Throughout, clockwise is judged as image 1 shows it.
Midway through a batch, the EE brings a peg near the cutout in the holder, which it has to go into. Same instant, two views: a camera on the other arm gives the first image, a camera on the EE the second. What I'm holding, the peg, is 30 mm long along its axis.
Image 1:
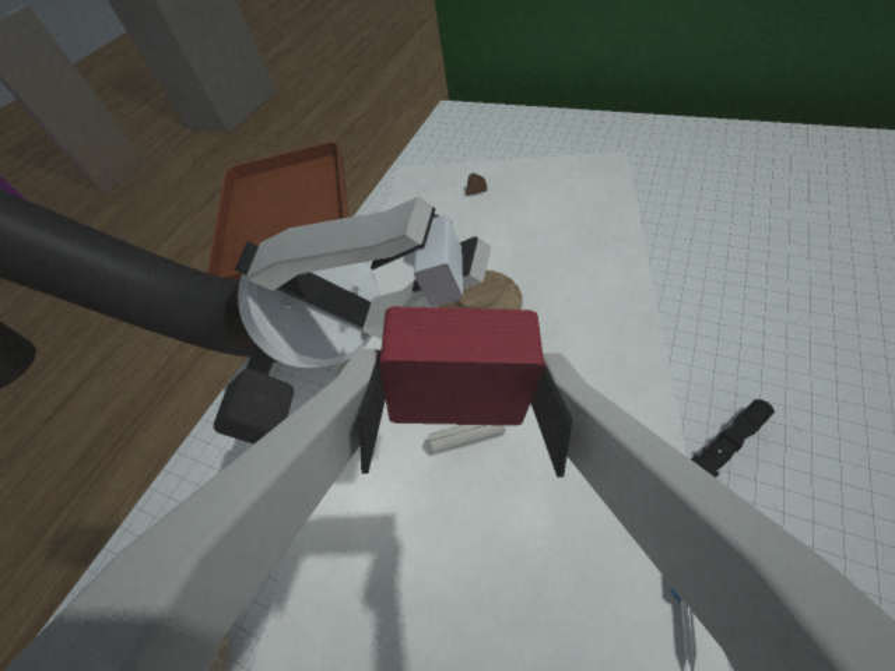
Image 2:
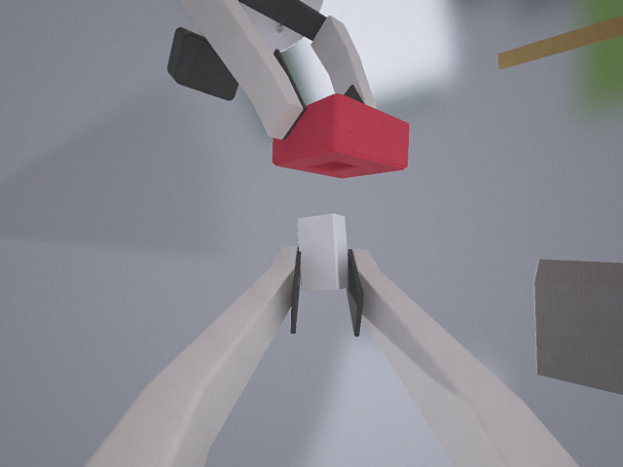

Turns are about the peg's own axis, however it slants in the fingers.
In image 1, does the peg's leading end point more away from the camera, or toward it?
toward
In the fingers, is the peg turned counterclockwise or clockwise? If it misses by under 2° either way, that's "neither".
clockwise
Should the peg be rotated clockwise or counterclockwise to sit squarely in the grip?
counterclockwise
